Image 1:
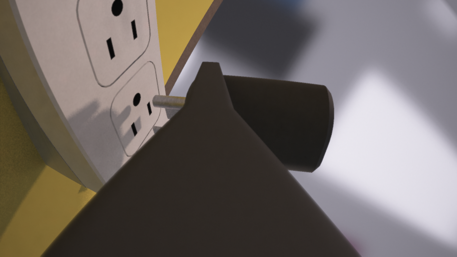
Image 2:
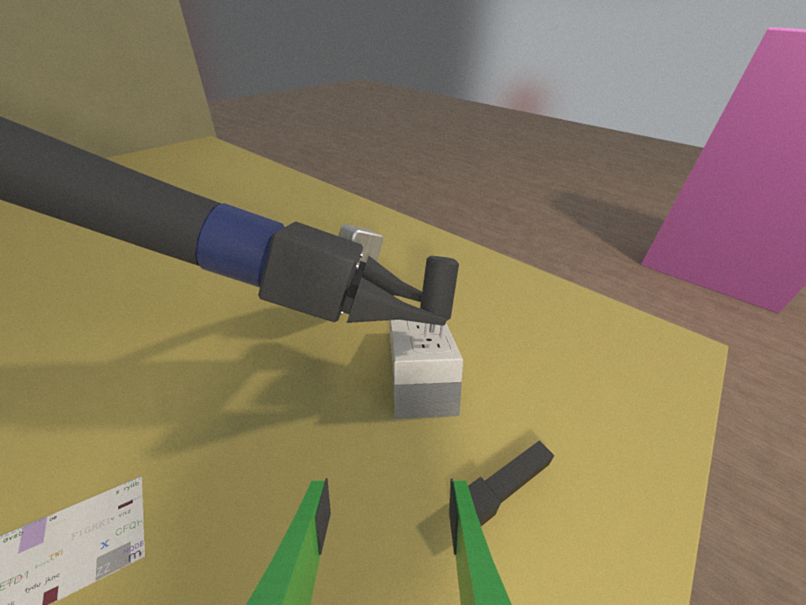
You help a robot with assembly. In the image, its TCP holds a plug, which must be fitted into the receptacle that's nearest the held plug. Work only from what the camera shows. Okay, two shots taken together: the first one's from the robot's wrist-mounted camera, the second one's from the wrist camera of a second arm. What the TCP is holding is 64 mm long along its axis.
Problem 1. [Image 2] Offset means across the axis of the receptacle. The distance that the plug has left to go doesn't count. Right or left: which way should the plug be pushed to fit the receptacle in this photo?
It should be pushed to the left.
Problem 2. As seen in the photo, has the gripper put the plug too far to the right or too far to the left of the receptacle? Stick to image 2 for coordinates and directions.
It has put it too far to the right.
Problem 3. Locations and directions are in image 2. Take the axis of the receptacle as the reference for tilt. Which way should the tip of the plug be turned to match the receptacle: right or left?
Right
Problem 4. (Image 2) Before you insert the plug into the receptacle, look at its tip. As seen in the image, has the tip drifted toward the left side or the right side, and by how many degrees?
The left side, 5.7 degrees
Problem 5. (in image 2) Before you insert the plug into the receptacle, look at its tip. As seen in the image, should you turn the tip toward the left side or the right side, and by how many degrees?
The right side, 5.7 degrees
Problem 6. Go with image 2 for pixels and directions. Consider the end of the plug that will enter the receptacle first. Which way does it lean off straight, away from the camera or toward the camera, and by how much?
Toward the camera, 7.9°
